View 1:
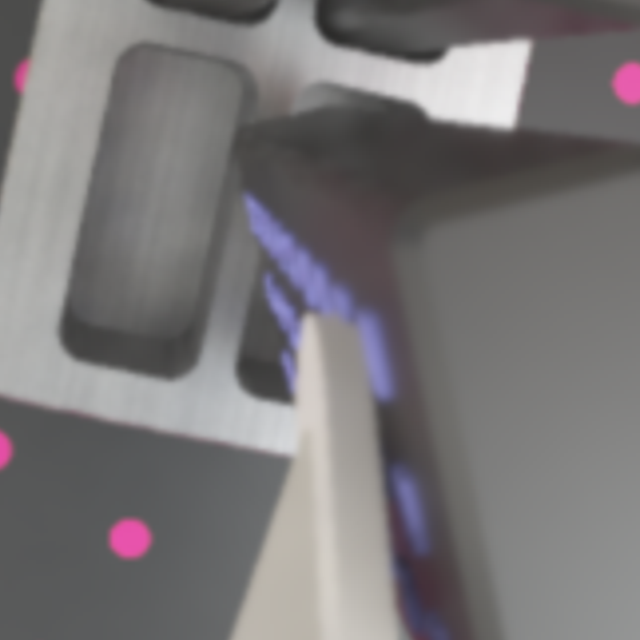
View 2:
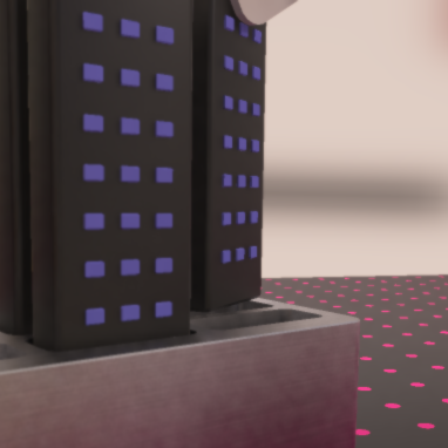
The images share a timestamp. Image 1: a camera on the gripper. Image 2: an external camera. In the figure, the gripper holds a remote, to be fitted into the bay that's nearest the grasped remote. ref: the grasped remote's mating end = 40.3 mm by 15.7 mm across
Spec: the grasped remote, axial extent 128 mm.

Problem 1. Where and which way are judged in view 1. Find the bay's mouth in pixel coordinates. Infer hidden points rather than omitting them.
(334, 250)
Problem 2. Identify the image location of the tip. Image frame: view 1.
(320, 260)
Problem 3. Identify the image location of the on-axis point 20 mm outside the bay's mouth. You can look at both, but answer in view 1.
(355, 269)
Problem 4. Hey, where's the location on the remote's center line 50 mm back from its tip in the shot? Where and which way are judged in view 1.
(378, 318)
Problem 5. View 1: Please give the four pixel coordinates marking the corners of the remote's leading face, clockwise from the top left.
(240, 135), (335, 112), (397, 381), (304, 405)
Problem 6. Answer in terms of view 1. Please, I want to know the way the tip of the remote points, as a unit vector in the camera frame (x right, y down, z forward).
[-0.04, -0.03, 1.00]
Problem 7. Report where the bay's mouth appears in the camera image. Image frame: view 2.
(210, 308)
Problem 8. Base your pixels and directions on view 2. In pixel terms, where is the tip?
(217, 303)
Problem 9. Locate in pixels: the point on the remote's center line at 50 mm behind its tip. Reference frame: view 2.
(219, 153)
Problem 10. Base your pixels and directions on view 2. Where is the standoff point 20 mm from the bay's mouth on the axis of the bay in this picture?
(210, 249)
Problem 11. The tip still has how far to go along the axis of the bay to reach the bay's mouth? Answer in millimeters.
1.8 mm
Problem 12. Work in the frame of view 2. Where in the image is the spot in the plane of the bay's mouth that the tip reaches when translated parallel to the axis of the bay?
(217, 308)
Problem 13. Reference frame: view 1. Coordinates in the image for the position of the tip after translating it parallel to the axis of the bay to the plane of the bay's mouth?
(318, 259)
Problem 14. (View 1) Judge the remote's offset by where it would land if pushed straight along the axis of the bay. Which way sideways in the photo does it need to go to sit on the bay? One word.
right
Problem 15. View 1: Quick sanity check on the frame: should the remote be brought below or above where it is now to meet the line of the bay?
Above
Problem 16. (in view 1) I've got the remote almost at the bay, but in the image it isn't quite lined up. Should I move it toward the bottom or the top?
top
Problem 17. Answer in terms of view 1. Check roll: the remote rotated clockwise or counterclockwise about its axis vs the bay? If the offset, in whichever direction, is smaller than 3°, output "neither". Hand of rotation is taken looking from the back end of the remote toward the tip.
Counterclockwise
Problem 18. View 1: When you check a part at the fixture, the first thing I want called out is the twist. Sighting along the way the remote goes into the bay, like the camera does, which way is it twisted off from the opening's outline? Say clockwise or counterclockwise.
counterclockwise
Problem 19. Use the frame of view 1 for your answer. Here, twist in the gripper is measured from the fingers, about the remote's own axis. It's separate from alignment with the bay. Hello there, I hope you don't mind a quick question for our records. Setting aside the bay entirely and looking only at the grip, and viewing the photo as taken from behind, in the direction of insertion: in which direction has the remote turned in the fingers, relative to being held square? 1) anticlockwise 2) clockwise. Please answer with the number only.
1
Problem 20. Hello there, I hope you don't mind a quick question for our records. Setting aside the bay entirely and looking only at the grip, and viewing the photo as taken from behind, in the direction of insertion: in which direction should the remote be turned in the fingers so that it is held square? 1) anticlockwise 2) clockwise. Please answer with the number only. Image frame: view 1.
2
